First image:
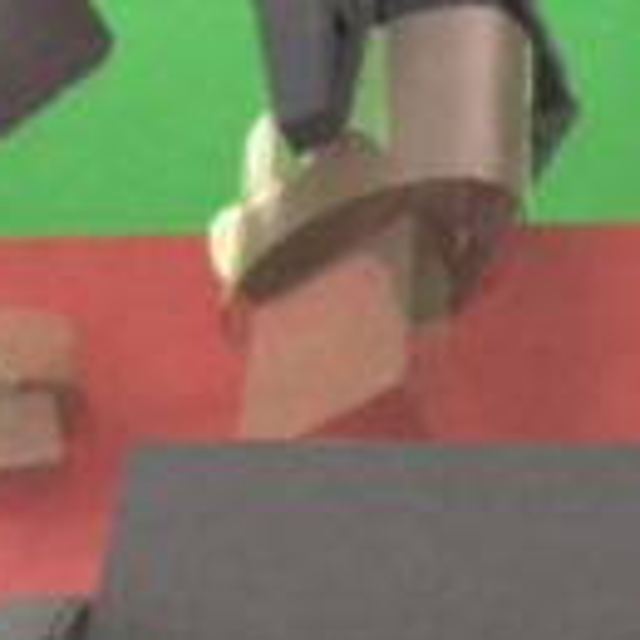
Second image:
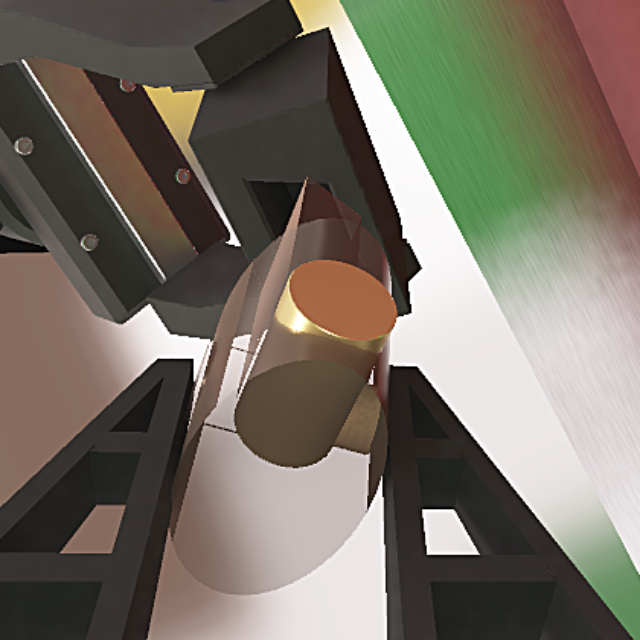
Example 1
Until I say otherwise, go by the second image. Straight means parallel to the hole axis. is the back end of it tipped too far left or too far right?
left
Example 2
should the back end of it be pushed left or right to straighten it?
right
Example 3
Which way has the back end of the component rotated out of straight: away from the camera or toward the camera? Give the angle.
Away from the camera, 2°
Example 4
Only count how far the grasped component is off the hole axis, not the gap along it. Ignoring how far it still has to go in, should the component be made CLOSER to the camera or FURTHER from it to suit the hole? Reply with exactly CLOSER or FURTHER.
FURTHER
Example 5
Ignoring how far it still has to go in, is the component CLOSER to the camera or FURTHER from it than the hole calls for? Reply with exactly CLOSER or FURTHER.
CLOSER
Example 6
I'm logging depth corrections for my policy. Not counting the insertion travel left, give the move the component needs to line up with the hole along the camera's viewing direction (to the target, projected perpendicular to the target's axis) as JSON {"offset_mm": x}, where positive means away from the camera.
{"offset_mm": 7}
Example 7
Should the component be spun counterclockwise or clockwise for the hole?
Counterclockwise
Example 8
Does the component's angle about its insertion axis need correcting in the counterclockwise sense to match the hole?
Yes.
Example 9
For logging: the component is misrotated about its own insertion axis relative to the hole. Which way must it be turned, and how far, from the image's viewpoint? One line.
counterclockwise 39 degrees
